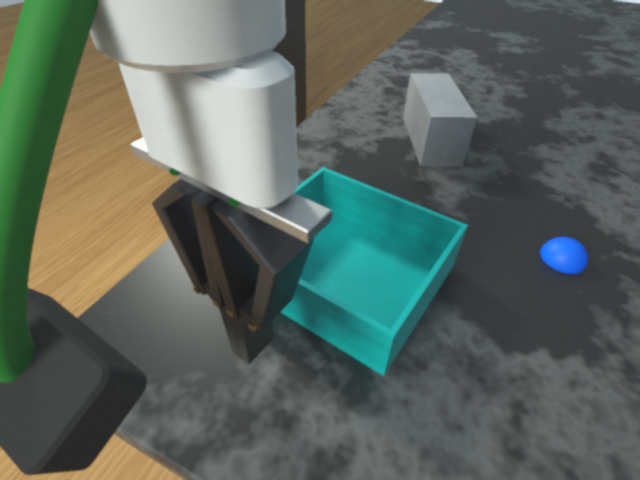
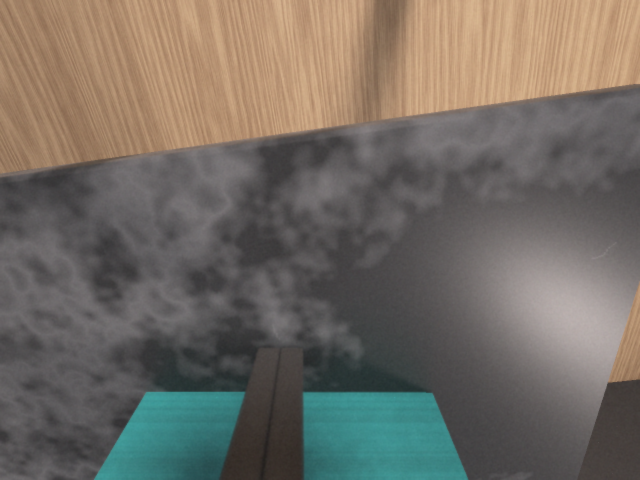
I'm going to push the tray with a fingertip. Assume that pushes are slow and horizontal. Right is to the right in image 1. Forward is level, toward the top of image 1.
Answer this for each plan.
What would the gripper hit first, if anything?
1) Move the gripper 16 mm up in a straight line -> Nothing
